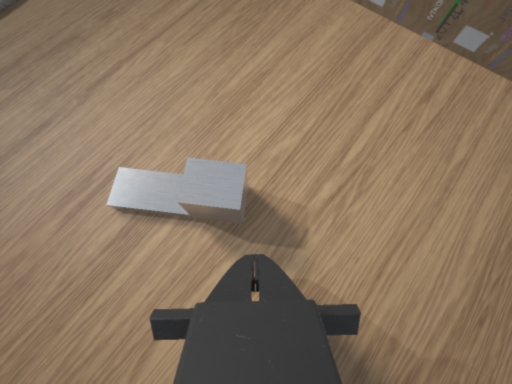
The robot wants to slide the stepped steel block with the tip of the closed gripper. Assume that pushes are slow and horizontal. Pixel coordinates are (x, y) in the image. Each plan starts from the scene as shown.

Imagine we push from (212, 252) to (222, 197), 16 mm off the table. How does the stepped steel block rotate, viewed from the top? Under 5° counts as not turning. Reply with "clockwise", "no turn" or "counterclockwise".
counterclockwise

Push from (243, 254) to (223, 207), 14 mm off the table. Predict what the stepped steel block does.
It slides, and turns counterclockwise by about 10° (seen from above).

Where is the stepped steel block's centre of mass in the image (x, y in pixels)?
(199, 192)
